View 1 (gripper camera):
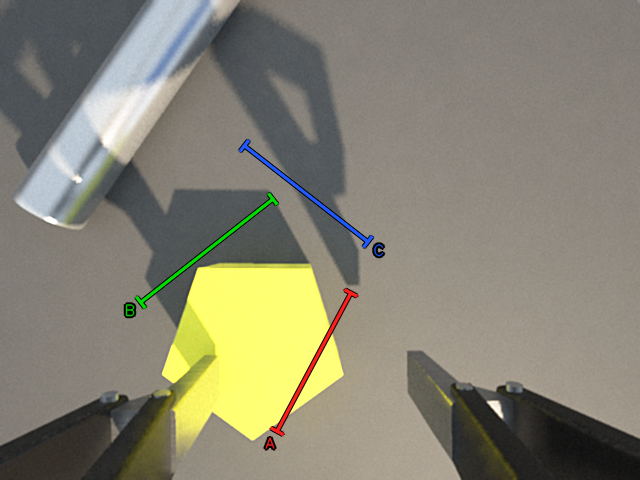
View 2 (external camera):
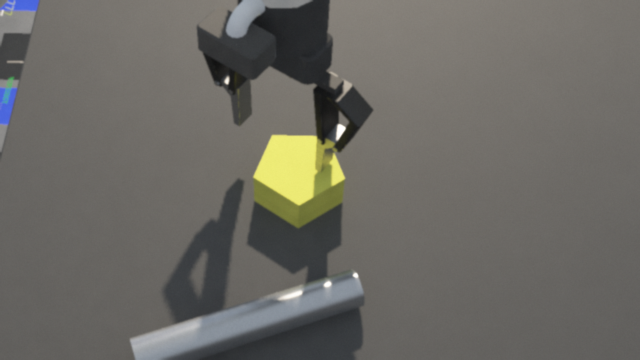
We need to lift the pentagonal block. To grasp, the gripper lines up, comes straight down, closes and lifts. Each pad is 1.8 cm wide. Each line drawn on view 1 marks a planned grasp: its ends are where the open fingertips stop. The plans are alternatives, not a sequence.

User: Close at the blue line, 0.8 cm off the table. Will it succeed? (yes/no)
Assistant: no

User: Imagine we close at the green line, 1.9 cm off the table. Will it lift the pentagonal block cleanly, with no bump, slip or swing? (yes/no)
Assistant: no
